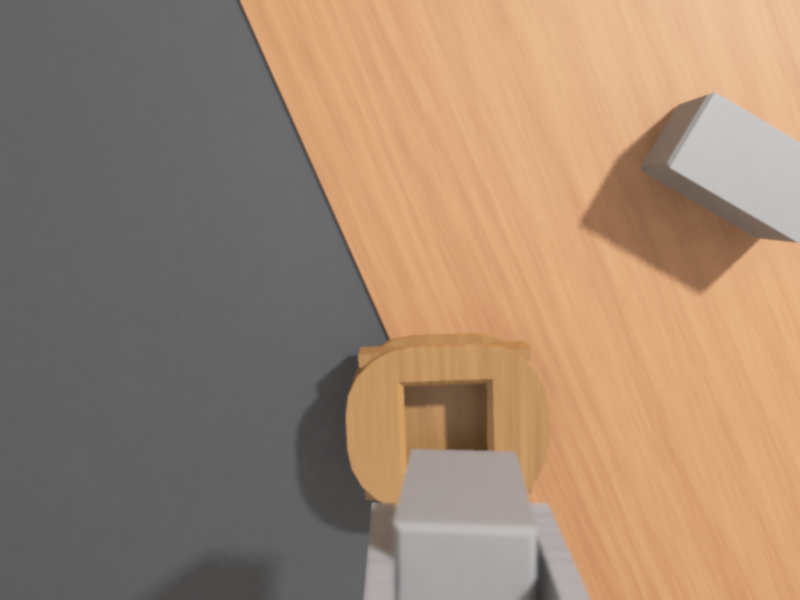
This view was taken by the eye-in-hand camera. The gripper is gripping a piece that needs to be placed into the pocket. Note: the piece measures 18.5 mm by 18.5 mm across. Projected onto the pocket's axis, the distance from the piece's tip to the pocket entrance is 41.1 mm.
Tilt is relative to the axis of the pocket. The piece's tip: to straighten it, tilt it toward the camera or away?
Toward, by 5.1°.
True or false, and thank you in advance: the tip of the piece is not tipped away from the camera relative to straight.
False
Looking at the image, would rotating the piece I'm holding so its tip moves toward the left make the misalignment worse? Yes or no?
No
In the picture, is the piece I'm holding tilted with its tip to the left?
No
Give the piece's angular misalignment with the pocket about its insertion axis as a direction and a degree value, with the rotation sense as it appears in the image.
clockwise 2.3 deg
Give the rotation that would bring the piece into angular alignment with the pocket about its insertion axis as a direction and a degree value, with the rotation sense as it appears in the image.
anticlockwise 2.3 deg
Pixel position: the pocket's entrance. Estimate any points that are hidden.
x=446, y=426
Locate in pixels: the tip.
x=463, y=499
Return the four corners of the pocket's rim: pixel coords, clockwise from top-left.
x=403, y=387, x=487, y=384, x=489, y=464, x=406, y=467
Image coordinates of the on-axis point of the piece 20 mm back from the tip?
x=463, y=545
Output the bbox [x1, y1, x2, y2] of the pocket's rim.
[403, 384, 489, 467]
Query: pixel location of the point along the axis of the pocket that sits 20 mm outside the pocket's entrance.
x=452, y=457
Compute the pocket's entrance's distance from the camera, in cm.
17.0 cm
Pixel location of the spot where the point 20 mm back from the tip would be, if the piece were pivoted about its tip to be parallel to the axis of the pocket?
x=474, y=555
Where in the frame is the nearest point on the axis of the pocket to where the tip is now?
x=461, y=499
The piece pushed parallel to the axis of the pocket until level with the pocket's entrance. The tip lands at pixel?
x=447, y=426
